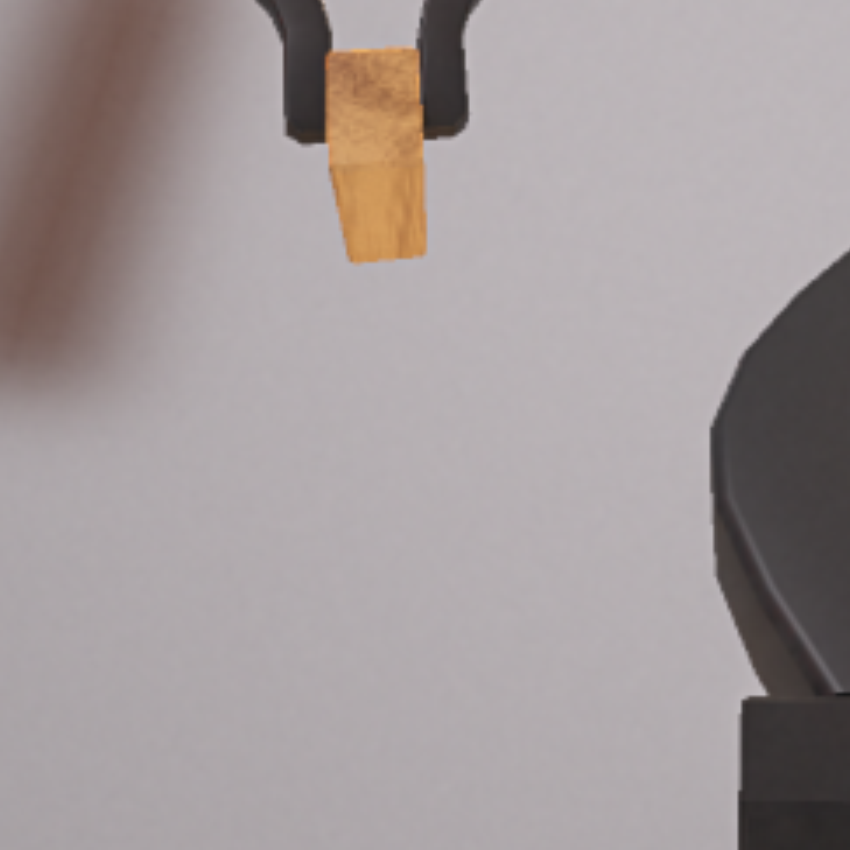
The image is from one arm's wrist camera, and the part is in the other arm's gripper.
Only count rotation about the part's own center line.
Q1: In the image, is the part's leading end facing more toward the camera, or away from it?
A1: toward

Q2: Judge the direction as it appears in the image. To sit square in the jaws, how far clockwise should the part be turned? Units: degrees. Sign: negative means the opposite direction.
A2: 5
